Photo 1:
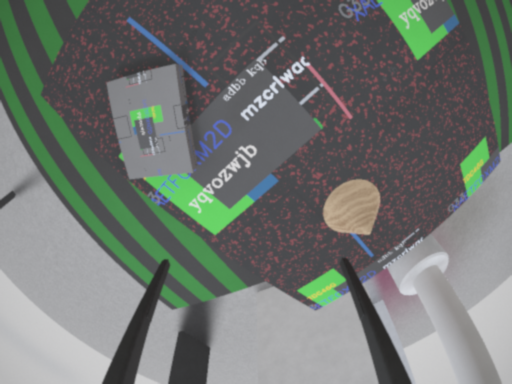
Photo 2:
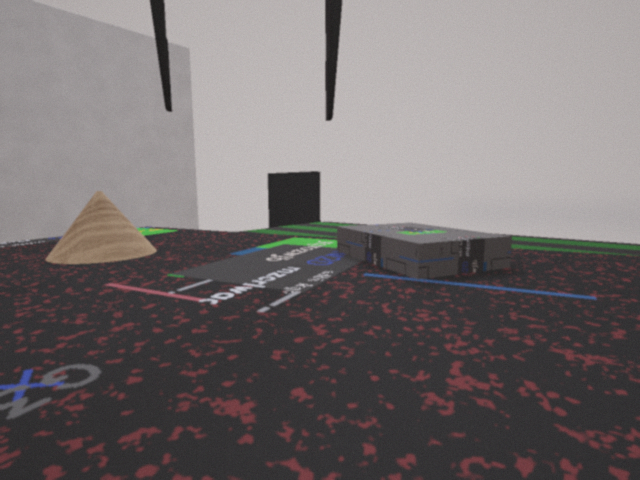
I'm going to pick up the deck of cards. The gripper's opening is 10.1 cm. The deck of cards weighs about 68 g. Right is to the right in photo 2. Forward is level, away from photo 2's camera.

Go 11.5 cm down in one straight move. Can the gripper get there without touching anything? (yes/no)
no
